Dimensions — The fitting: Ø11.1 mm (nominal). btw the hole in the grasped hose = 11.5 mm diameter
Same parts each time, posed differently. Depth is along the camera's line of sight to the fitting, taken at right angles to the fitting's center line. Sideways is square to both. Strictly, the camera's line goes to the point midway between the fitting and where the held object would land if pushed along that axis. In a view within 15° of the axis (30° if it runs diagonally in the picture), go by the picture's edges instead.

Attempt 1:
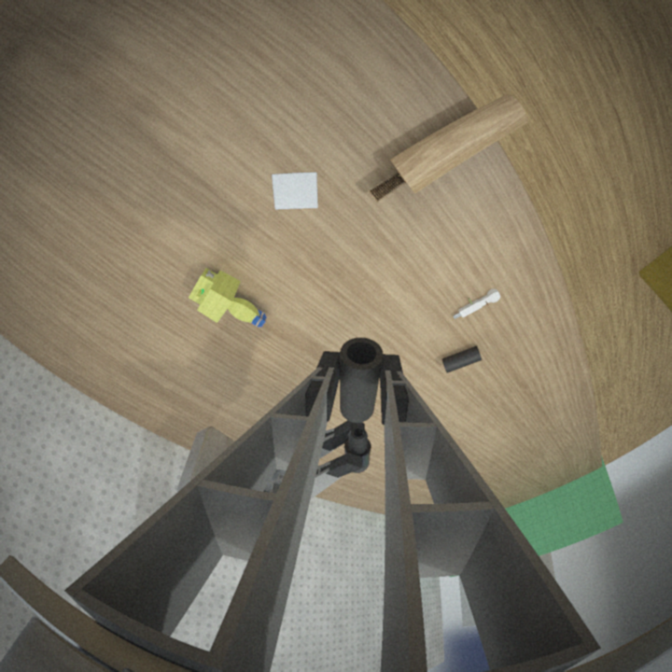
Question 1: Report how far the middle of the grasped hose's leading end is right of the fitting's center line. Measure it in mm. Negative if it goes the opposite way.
-1.2
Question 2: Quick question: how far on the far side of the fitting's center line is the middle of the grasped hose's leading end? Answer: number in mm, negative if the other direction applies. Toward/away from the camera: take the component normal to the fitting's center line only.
-1.8
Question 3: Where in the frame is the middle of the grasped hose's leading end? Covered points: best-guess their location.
[357, 408]
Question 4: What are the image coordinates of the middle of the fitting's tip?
[358, 432]
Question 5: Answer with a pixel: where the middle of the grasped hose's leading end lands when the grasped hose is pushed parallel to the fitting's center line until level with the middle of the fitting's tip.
[356, 435]

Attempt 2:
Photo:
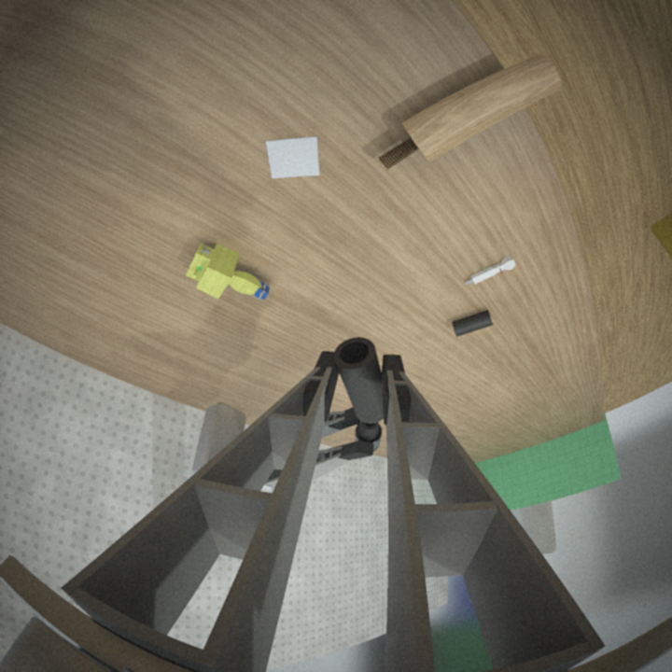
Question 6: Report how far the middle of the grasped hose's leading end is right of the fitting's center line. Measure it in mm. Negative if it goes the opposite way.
0.7
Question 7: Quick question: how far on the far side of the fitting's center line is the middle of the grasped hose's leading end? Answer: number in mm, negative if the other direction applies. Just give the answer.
-1.6
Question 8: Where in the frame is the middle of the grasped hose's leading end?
[372, 408]
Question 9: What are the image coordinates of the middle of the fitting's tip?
[369, 422]
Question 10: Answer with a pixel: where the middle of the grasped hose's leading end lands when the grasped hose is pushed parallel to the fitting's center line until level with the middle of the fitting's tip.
[370, 425]

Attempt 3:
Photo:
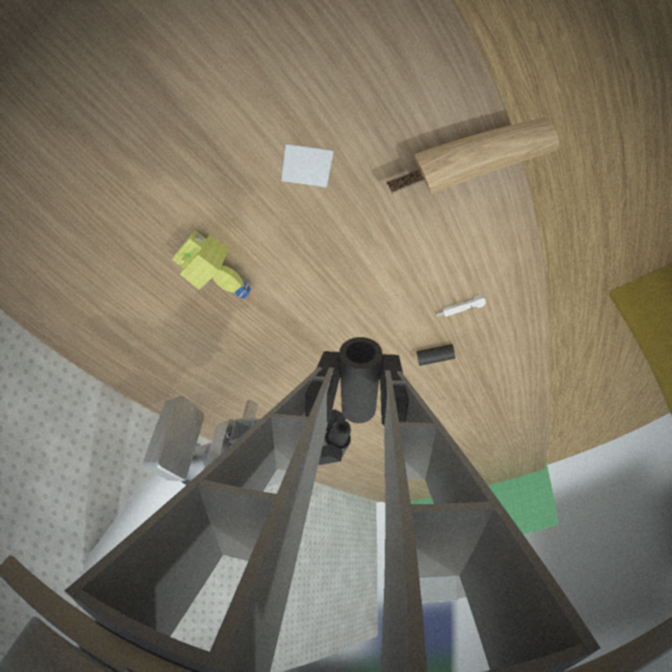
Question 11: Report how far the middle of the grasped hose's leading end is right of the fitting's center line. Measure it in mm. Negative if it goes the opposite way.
3.4
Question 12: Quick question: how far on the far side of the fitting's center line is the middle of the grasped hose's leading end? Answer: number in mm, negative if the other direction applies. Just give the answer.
-1.6
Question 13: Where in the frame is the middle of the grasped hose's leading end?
[358, 408]
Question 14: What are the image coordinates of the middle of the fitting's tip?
[343, 426]
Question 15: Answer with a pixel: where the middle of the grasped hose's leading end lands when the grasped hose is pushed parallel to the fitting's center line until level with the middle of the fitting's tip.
[347, 431]

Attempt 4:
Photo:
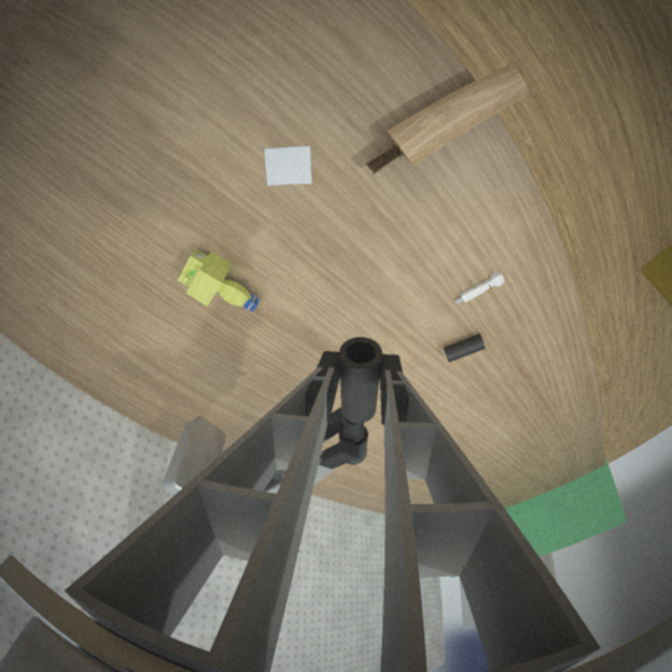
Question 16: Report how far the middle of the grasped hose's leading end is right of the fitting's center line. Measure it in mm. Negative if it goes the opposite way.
2.3
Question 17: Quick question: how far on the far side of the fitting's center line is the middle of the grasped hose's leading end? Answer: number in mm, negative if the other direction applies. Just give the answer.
-0.5
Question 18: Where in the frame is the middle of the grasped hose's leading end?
[358, 408]
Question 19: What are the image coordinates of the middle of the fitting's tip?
[353, 417]
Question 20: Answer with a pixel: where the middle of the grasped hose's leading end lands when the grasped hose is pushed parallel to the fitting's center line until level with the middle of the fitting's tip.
[358, 418]

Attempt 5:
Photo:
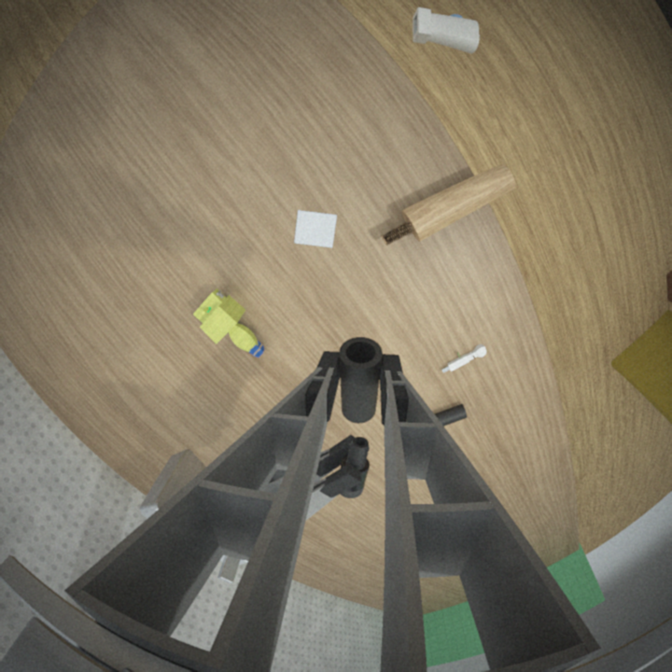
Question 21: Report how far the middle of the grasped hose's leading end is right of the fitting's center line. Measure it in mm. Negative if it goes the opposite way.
-4.5
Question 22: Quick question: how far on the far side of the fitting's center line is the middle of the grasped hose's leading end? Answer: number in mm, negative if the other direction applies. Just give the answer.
-4.2
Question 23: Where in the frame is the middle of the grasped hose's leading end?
[358, 408]
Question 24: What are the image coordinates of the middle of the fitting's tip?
[360, 442]
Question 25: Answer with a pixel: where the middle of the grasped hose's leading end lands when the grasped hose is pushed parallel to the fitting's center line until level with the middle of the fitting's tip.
[351, 445]

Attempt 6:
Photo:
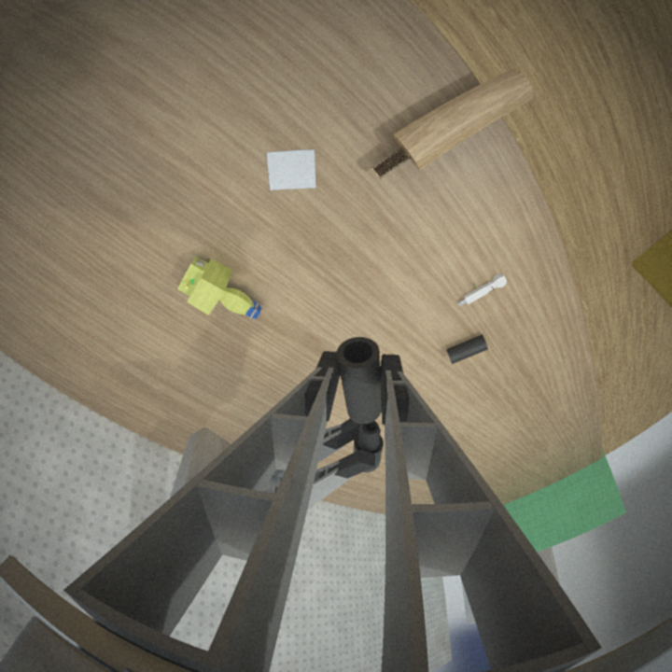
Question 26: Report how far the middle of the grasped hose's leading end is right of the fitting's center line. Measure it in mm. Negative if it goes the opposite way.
-3.7
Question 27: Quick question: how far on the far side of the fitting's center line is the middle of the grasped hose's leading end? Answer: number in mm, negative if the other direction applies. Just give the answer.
3.3
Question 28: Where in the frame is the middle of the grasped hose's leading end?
[364, 409]
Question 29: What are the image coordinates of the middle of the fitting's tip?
[370, 426]
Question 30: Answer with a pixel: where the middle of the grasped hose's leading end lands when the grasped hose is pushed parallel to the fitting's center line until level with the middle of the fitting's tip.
[363, 420]

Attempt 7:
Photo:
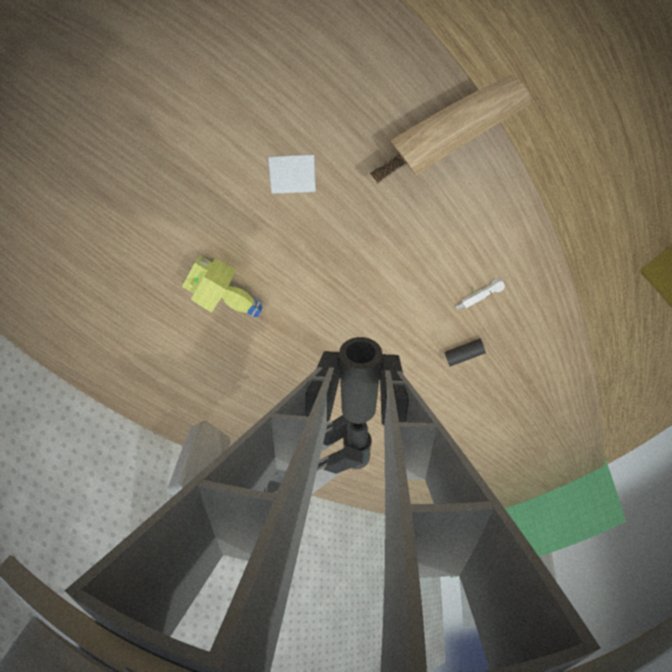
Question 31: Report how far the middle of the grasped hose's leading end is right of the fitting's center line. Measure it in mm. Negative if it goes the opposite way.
0.0
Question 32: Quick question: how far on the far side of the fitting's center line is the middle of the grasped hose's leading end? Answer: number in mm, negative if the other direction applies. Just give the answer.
0.0
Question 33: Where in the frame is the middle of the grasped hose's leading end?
[358, 408]
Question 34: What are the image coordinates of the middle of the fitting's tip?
[358, 424]
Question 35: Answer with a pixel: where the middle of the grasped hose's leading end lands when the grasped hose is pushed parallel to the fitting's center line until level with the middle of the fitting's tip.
[358, 424]

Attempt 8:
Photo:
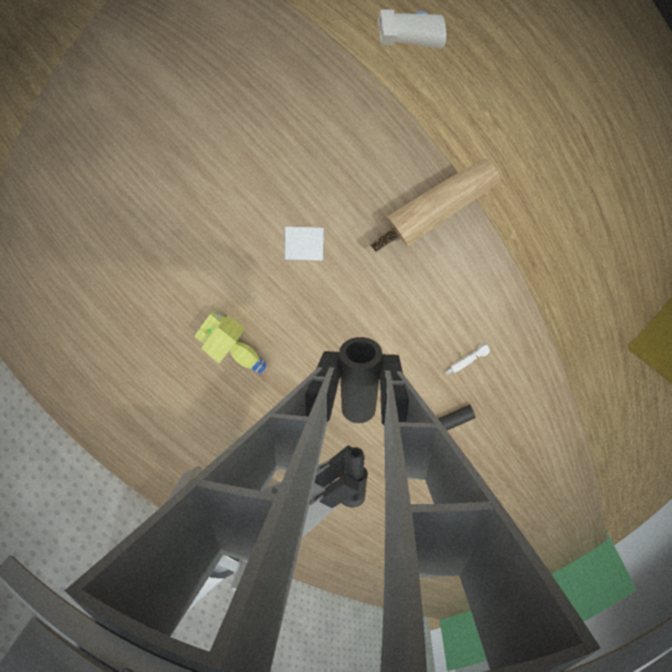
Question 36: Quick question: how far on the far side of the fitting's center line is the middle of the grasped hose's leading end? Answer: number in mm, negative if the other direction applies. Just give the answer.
-1.5
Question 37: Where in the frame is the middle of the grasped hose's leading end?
[358, 408]
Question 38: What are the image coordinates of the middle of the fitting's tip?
[355, 452]
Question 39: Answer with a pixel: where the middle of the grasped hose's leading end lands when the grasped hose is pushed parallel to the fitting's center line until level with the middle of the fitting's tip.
[355, 454]
